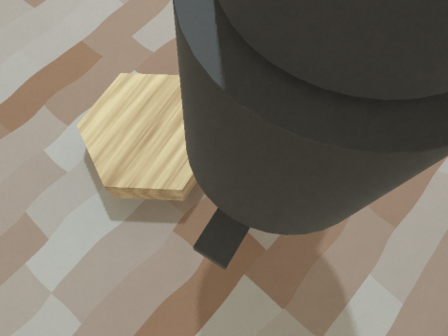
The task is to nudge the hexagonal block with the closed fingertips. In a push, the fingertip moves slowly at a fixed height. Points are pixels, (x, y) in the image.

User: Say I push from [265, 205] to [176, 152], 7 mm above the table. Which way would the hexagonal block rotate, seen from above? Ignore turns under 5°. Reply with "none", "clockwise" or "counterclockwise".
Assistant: none
